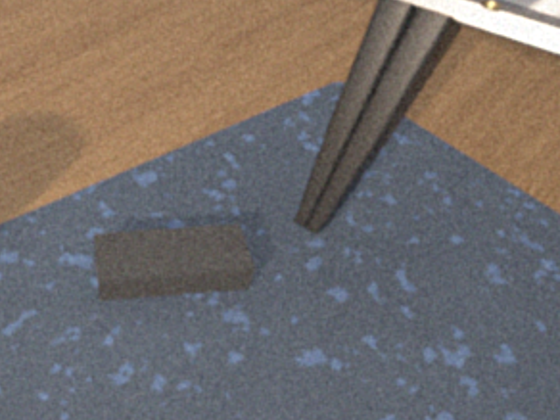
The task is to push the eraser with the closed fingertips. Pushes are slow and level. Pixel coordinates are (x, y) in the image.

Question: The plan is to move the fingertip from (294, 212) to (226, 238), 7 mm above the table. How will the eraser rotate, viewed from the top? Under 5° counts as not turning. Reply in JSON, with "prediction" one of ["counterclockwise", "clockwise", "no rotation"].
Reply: {"prediction": "no rotation"}
